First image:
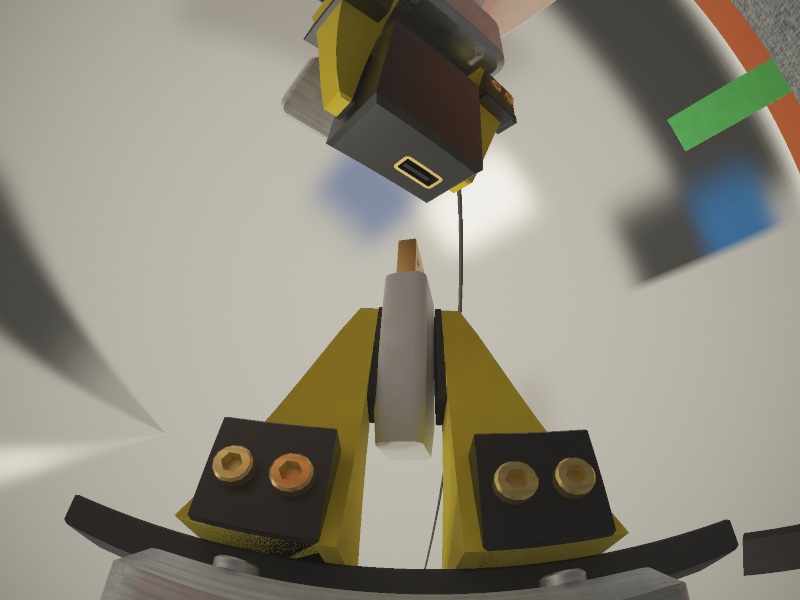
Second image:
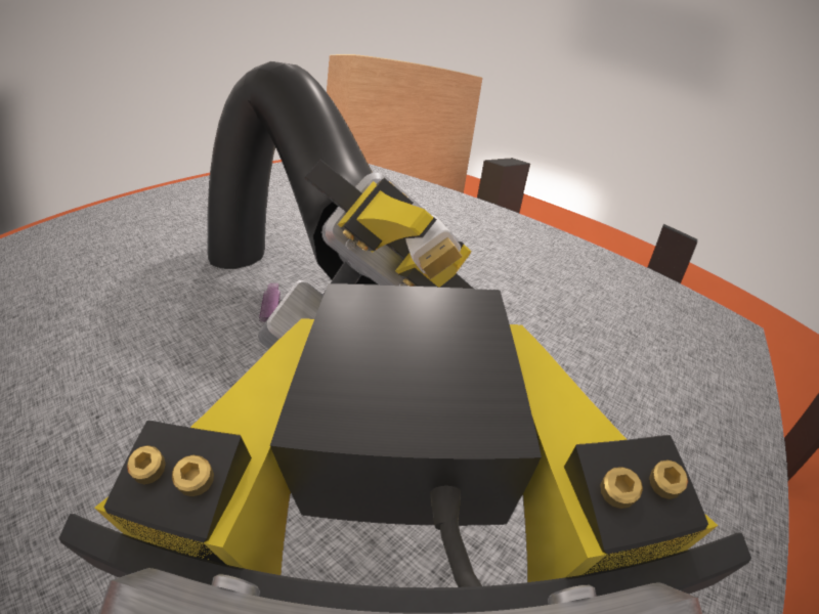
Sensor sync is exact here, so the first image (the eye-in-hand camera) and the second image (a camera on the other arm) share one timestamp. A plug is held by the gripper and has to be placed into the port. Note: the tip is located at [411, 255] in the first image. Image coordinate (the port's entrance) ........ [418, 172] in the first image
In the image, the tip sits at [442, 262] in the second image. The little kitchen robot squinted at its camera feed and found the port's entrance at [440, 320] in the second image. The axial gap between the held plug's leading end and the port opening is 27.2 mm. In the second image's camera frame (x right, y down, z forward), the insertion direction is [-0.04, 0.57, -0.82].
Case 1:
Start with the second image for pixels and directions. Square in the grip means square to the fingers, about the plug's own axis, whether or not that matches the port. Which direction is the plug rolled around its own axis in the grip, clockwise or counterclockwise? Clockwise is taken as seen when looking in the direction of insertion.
Counterclockwise
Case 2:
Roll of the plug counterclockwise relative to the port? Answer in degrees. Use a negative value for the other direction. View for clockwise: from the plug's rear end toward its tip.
-37
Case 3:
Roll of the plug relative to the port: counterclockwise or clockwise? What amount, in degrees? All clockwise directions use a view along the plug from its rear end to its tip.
37 degrees clockwise
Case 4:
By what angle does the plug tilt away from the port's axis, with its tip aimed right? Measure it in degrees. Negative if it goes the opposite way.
8
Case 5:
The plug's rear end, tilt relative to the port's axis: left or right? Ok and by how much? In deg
8 degrees left
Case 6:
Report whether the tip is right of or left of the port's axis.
Right
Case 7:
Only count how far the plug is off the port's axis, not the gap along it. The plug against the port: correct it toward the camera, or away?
away
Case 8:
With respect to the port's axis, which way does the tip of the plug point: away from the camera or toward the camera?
Toward
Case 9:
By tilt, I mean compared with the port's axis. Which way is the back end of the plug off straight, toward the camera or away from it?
Away from the camera, by 12°.
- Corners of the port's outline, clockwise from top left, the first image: [396, 166], [407, 158], [439, 179], [428, 186]
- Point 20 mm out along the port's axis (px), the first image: [413, 228]
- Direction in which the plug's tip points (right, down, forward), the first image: [0.04, -0.79, 0.61]
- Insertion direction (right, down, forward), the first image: [0.10, -0.91, 0.40]
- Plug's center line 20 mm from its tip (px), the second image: [433, 246]
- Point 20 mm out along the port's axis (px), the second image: [438, 277]
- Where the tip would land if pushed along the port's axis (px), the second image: [446, 316]
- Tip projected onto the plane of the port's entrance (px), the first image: [419, 176]
